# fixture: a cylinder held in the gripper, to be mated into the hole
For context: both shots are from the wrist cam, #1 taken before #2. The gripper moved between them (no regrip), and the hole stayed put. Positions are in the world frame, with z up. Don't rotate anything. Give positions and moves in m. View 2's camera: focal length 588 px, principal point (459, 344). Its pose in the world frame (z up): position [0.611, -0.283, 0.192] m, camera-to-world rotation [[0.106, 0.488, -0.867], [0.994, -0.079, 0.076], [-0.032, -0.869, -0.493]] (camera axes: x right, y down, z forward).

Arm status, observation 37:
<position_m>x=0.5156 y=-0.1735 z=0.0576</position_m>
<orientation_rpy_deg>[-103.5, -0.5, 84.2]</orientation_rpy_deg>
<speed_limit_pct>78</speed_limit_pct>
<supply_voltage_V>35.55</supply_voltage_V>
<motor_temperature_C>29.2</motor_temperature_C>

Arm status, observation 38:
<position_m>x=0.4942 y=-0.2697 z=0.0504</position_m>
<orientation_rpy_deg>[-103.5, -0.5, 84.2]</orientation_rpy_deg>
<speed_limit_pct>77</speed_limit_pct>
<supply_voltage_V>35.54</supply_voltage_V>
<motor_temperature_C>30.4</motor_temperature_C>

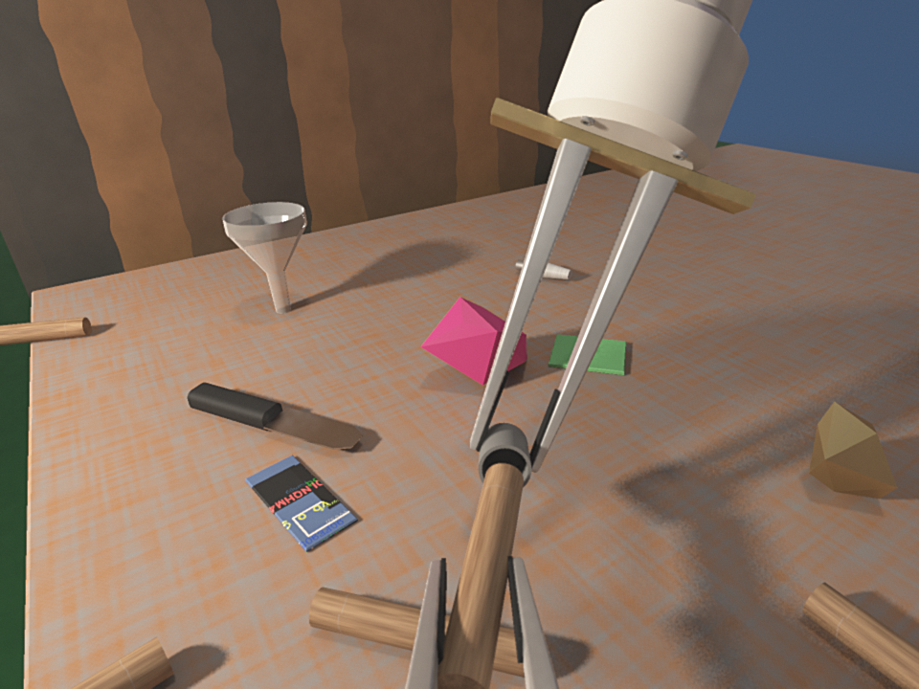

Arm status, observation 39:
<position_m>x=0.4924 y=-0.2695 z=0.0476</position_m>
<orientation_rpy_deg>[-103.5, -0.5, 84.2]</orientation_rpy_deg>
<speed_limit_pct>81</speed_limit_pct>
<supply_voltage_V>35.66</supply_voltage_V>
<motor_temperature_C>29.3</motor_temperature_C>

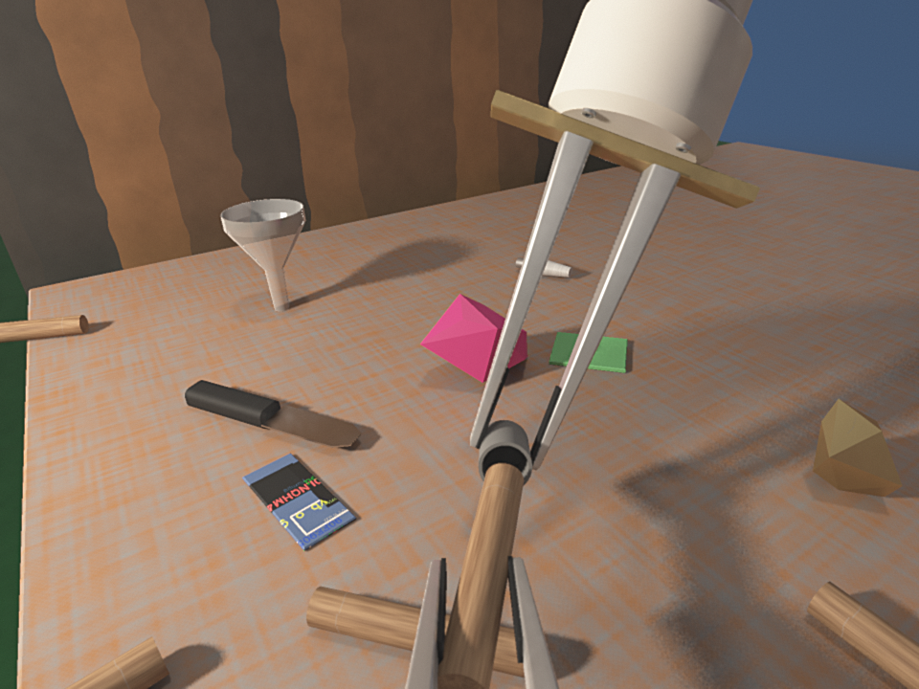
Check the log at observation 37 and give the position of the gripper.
x=0.5156 y=-0.1735 z=0.0576
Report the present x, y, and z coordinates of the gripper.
x=0.4924 y=-0.2695 z=0.0476
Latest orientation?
[-103.5, -0.5, 84.2]
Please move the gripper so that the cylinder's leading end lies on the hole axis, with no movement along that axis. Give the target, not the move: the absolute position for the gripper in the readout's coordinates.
x=0.4917 y=-0.2691 z=0.0499
